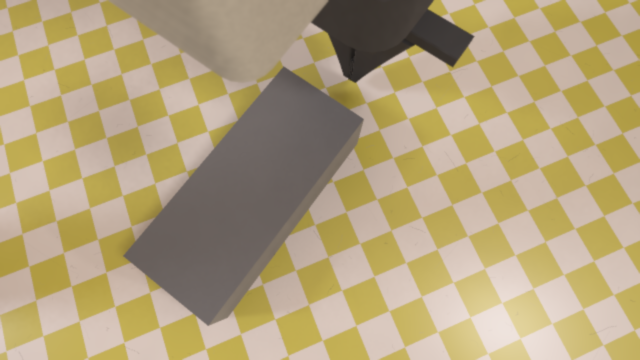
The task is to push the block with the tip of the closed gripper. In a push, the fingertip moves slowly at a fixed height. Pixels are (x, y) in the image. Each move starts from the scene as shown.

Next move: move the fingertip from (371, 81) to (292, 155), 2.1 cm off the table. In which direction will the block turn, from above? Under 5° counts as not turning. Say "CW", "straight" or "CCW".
straight

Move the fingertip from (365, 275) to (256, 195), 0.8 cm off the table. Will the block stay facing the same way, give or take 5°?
Yes

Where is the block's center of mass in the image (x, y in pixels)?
(255, 192)

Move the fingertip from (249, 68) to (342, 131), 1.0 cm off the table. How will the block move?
It slides, and turns clockwise by about 35° (seen from above).

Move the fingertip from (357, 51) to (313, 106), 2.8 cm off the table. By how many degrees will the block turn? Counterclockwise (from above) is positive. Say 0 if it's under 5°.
0

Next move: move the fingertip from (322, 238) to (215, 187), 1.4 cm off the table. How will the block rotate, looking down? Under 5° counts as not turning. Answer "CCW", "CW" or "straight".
CW

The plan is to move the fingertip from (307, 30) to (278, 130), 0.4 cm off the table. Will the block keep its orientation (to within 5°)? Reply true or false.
true
